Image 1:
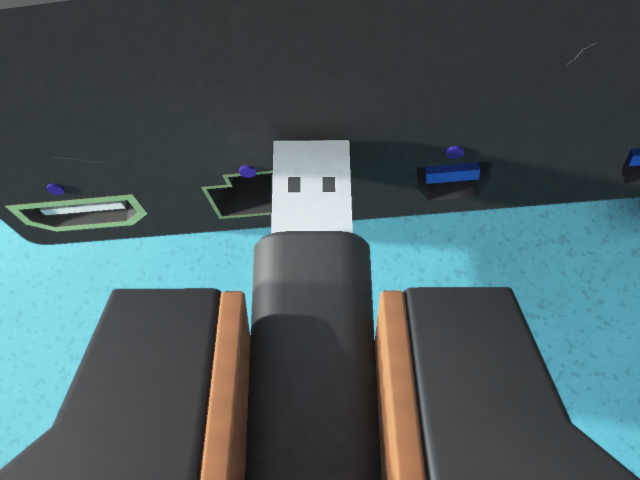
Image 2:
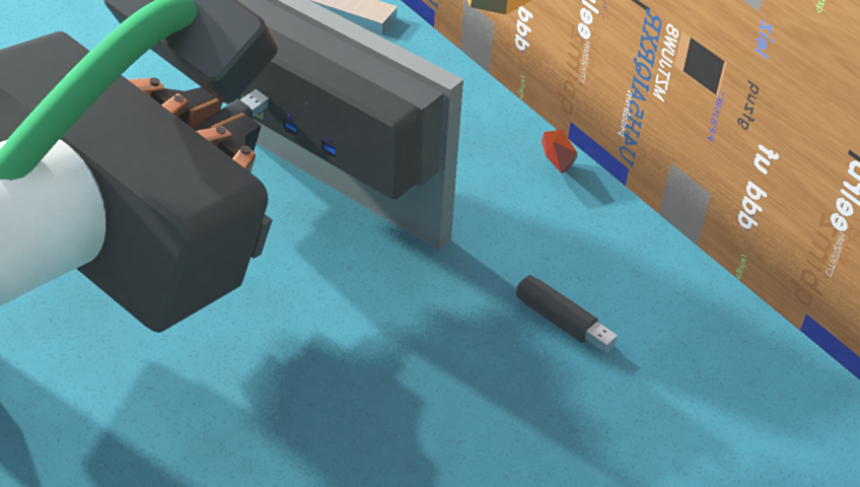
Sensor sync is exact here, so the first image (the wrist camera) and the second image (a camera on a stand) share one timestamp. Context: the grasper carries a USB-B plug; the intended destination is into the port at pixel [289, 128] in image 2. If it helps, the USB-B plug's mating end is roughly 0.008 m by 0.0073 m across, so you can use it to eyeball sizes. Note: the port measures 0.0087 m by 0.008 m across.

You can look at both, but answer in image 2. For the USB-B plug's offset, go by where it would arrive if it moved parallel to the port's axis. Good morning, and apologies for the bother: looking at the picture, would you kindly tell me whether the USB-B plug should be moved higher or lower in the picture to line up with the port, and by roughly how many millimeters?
Lower, by 18.5 mm
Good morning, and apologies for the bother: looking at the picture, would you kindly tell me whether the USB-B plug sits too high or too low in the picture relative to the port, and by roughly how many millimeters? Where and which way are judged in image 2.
Too high, by 18.5 mm
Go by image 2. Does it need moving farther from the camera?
No.
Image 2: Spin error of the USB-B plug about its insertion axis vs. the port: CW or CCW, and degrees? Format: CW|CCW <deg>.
CW 9.0
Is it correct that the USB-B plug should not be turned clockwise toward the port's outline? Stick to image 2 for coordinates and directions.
Yes
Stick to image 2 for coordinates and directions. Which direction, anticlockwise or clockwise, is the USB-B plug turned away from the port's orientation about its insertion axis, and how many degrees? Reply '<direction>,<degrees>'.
clockwise,9.0
